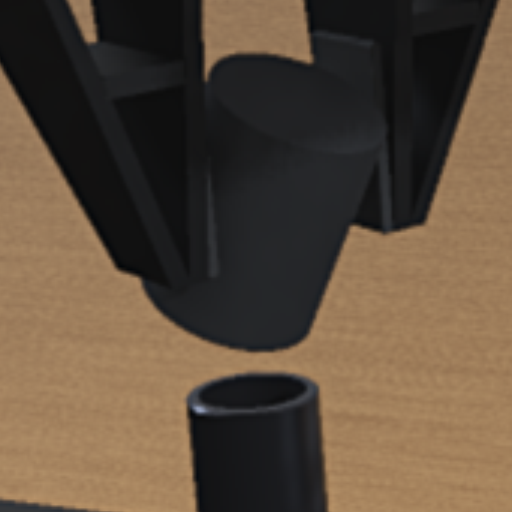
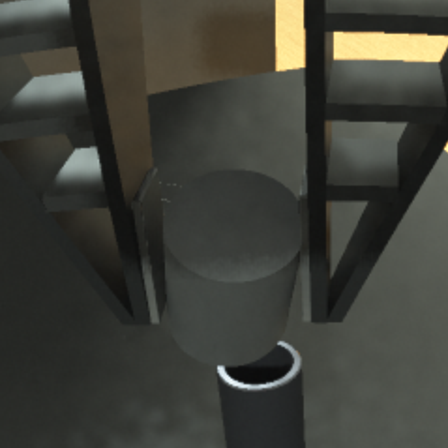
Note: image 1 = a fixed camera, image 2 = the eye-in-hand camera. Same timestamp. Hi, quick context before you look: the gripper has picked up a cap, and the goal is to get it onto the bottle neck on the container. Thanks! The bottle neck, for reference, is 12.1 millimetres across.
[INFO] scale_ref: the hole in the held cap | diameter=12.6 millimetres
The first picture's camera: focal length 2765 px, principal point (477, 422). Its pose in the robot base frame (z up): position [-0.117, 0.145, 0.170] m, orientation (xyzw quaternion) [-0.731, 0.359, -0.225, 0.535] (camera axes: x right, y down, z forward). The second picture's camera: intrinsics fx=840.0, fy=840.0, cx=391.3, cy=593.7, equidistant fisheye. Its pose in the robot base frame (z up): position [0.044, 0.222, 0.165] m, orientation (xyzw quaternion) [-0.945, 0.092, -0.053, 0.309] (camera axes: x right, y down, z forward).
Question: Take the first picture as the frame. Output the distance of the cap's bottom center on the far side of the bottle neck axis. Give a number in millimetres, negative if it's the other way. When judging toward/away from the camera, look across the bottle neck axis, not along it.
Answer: -3.5
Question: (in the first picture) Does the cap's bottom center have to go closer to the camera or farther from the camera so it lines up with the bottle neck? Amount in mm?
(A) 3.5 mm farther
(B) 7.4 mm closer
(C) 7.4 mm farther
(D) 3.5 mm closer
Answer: A
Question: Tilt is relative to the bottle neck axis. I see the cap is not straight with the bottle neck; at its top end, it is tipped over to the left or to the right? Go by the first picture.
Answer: It is tipped to the right.
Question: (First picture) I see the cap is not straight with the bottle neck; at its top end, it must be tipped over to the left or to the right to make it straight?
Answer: It must be tipped to the left.
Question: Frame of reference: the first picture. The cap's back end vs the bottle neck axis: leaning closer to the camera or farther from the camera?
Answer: closer
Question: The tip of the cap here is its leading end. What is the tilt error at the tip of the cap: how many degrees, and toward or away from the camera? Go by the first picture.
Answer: 16° away from the camera
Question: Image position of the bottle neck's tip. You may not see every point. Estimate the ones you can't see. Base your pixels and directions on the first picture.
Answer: (252, 391)
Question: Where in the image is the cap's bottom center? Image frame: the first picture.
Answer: (226, 301)
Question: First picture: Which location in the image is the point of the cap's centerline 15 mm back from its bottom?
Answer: (278, 157)
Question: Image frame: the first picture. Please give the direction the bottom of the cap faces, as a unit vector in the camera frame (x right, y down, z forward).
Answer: [-0.34, 0.79, 0.51]
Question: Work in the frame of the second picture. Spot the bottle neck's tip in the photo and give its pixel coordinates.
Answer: (258, 362)
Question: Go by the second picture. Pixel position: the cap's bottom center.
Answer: (227, 314)
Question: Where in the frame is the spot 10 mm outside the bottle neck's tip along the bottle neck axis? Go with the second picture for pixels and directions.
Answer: (254, 303)
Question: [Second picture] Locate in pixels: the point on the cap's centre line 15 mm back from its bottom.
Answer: (232, 251)
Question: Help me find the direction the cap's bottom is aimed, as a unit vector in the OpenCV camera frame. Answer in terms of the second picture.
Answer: [-0.21, 0.19, 0.96]
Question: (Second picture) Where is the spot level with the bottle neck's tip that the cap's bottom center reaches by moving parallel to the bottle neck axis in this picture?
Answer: (233, 372)
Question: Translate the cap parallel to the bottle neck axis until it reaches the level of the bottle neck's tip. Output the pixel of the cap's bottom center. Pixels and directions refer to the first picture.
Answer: (235, 405)
